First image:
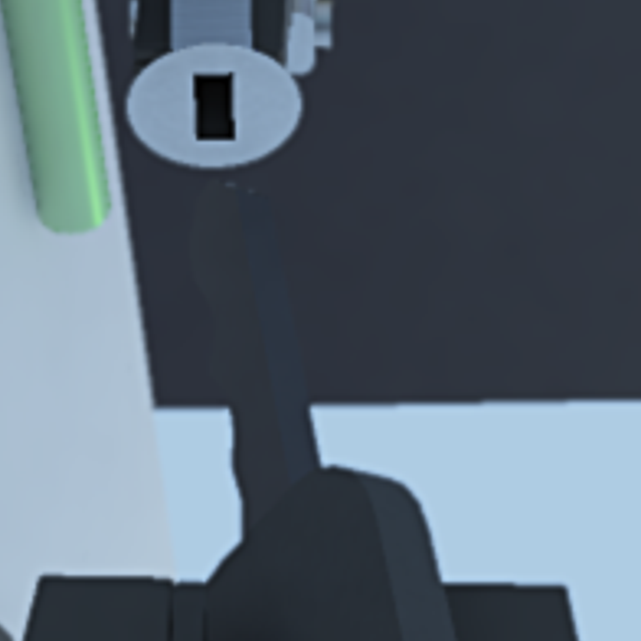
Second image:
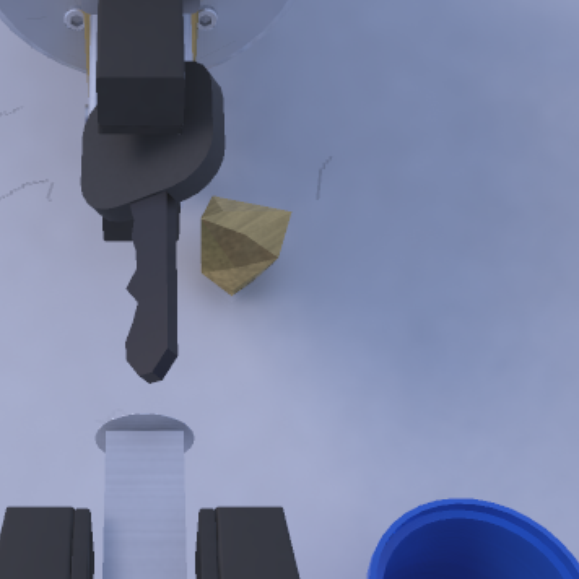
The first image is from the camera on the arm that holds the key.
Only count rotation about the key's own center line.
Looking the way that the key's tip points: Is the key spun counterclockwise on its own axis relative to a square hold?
No
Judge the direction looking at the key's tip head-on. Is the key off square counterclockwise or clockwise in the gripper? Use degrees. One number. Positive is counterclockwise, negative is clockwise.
31.4
